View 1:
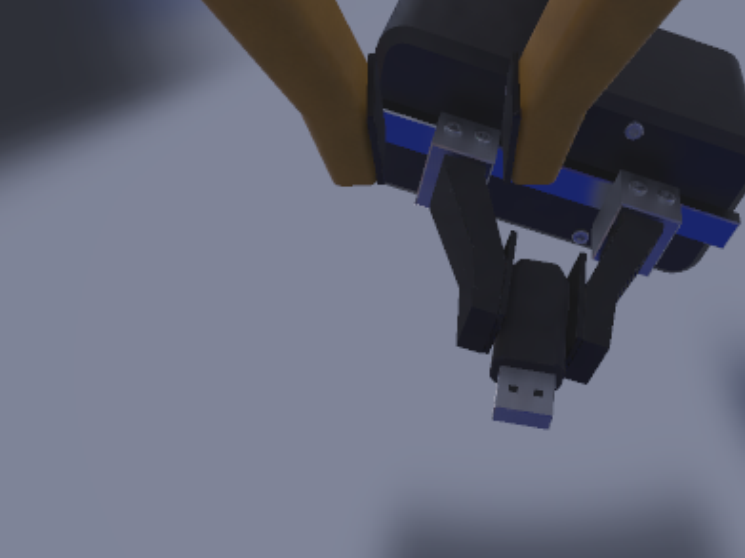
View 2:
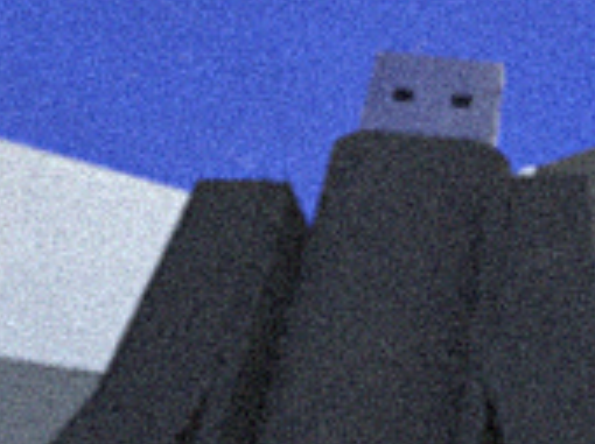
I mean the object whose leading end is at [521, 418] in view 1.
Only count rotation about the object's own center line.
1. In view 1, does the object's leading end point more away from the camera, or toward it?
Toward
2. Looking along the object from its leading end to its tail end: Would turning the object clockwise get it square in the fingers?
Yes
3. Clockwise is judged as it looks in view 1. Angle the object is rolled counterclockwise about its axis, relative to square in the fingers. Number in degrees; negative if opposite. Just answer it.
10
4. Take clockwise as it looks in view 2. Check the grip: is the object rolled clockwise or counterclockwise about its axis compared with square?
Clockwise
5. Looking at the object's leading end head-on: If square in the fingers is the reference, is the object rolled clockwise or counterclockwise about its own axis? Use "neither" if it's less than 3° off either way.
Counterclockwise
